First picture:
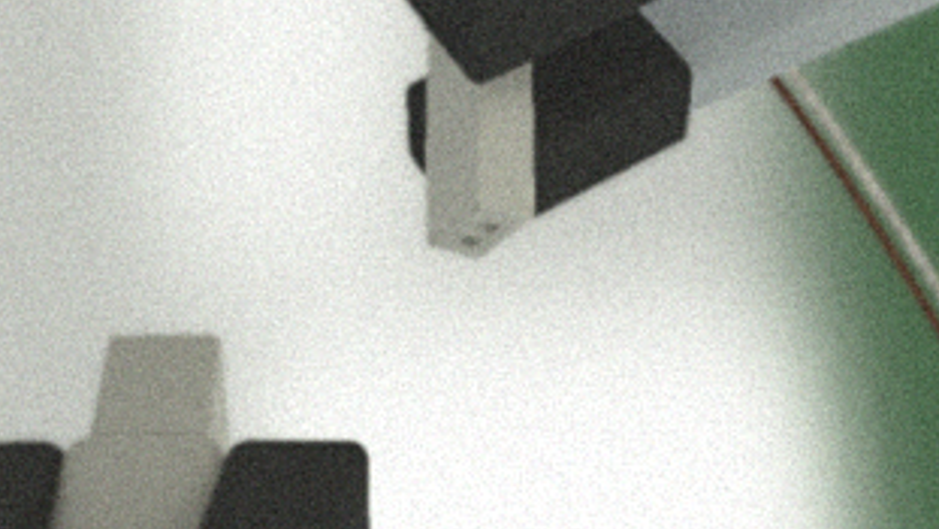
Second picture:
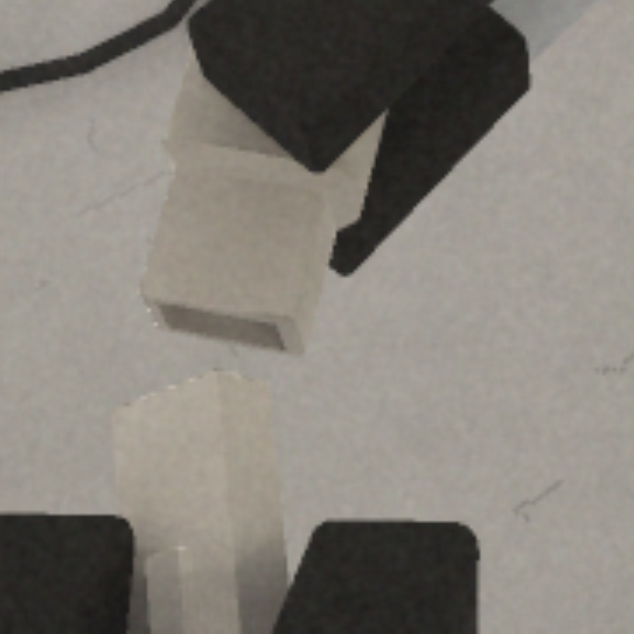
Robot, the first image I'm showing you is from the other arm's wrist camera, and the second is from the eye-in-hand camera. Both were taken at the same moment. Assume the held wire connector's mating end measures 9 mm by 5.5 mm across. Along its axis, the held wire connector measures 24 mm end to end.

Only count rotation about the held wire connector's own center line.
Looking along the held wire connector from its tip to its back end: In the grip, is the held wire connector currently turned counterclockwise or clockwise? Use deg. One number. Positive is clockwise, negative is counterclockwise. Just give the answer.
31
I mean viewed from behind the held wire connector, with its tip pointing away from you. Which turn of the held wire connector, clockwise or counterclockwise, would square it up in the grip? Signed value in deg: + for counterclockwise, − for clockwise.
-31
